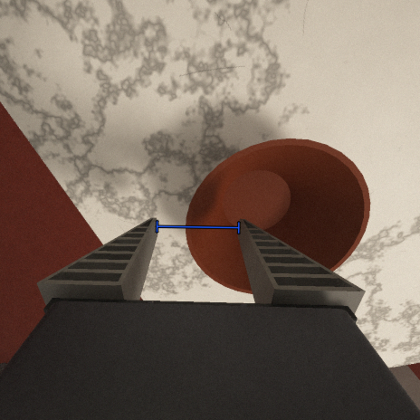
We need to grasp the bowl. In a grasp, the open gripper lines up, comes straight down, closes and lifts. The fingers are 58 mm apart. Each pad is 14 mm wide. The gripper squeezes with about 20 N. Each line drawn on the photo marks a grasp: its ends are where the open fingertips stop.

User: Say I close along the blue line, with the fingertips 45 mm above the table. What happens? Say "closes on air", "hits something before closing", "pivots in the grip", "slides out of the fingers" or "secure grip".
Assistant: pivots in the grip
